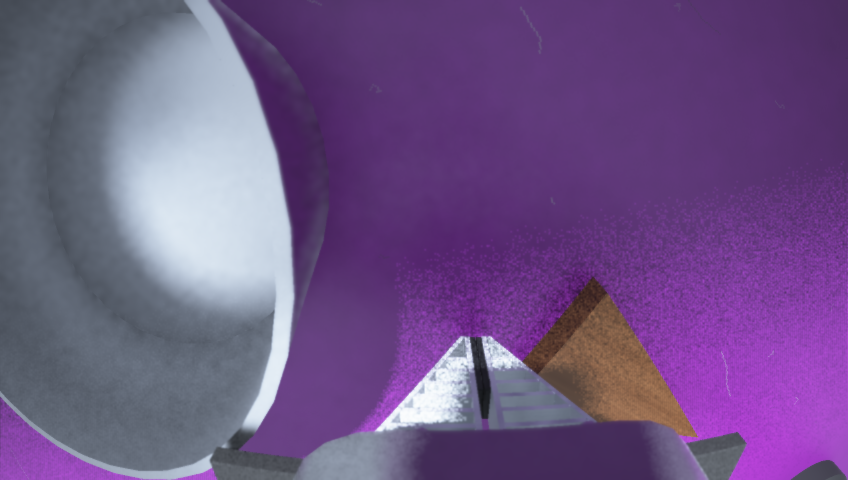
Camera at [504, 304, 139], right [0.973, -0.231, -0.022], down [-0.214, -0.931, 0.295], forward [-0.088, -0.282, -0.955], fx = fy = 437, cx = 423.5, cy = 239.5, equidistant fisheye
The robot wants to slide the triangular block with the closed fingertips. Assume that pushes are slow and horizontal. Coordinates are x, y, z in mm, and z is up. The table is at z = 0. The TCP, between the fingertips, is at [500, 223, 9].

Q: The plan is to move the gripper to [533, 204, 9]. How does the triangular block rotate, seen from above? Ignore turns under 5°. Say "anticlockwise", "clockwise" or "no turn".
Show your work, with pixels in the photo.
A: The push goes from [474, 350] to [569, 372].
In the photo, it goes mostly right.
The center of mass is at [608, 377].
The push's line passes through the center of mass.
Pushing right, through the center of mass, slides it with almost no turn.
Answer: no turn
